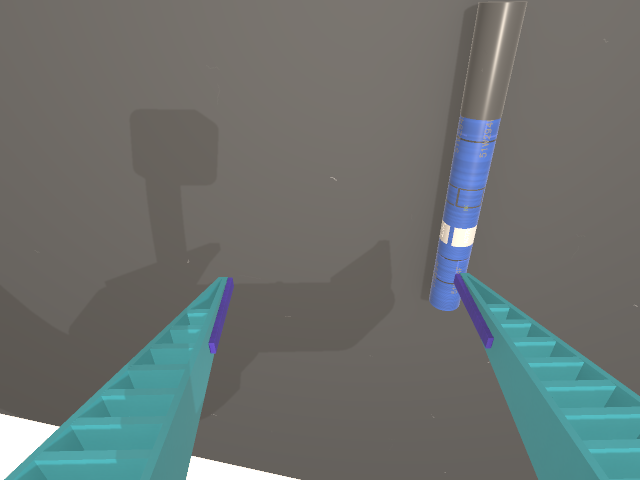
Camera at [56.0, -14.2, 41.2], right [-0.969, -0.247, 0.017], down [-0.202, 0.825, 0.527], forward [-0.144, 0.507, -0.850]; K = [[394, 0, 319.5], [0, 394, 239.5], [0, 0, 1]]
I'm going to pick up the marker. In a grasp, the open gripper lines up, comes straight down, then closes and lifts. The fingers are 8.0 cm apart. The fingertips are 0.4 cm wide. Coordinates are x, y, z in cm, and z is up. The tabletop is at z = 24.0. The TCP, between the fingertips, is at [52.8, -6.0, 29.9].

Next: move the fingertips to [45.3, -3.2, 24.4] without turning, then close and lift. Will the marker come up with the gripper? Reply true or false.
true
